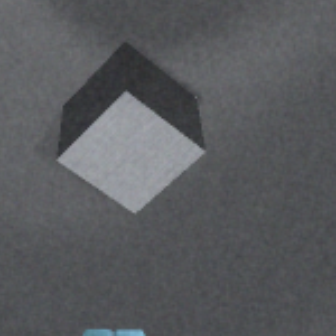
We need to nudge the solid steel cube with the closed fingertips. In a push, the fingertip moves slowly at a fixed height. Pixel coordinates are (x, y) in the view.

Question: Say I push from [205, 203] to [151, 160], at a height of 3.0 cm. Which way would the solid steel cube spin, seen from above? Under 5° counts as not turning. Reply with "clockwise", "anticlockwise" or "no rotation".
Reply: no rotation
